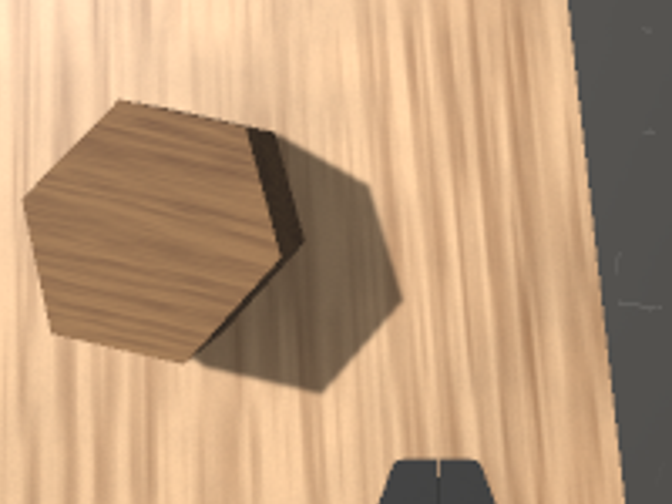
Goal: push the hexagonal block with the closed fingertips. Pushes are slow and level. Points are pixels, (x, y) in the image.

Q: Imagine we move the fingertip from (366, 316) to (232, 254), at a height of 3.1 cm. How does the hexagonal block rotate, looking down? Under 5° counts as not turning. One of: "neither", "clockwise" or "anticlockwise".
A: neither
